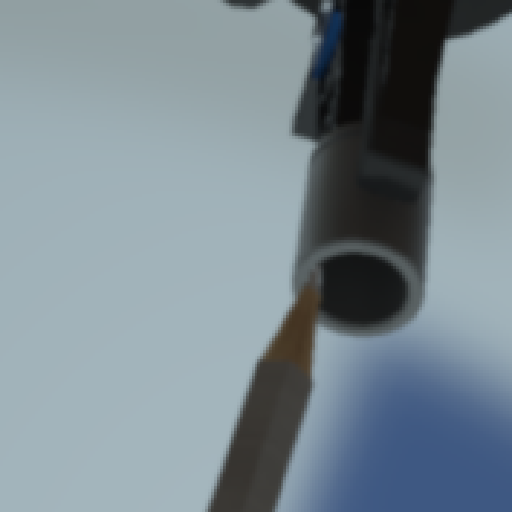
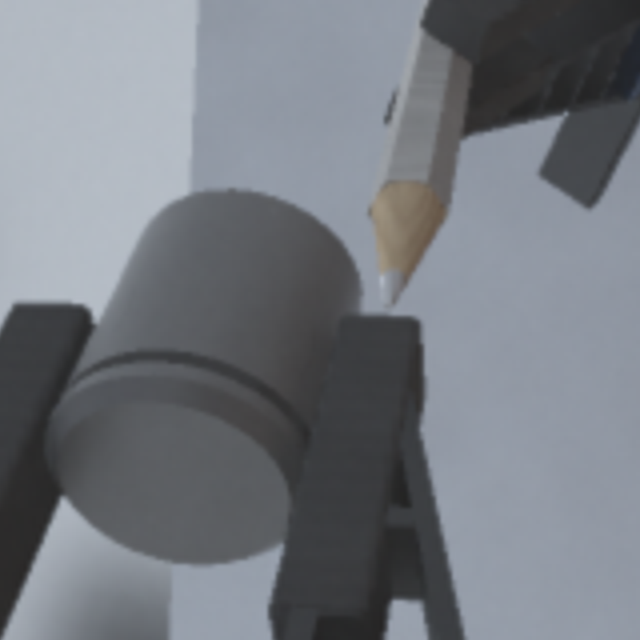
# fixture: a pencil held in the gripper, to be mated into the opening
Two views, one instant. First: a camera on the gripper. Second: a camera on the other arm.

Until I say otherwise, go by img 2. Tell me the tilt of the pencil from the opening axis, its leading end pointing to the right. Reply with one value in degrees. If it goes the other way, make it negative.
0
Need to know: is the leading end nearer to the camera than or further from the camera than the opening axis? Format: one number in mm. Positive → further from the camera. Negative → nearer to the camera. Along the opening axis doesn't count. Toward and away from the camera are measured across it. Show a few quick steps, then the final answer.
Img 2: leading end at [388, 306], opening at [250, 281]
Img 1: leading end at [318, 267], opening at [358, 292]
Let g be the gap along the axis, d the offset away from img 2's camera, and s the offset to the right in img 2
s ≈ 13.1 mm
In img 2 it looks 2.4 mm out along the axis: 0.66 g - 0.75 d + 0.06 s = 2.4
In img 1 it looks -6.0 mm across the axis (right is positive): -1.0 d - 0.09 s = -6.0
Solving: g = 7.9 mm, d = 4.8 mm
Answer: 4.8
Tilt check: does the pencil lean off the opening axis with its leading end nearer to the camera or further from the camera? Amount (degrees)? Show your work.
Leading end at [388, 306]
50 mm back along its center line: [430, 105]
If it were straight, that would be at [449, 56]
The difference has a component of 49.6 px further from the camera
At about 6.8 px/mm, that's 49.6 / 6.8 = 7.3 mm
Its tail end leans asin(7.3 / 50) = 8° that way, so its leading end points nearer to the camera
Answer: 8 degrees nearer
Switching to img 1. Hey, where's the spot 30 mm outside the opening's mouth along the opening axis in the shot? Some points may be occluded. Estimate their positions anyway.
[340, 453]
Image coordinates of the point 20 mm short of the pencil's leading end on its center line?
[282, 380]
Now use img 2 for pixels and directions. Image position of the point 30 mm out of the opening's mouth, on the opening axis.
[313, 109]
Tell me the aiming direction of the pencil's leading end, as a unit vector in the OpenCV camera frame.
[-0.03, 0.54, -0.84]
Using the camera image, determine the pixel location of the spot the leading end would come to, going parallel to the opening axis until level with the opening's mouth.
[375, 359]
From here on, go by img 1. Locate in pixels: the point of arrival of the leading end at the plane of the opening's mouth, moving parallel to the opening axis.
[323, 225]
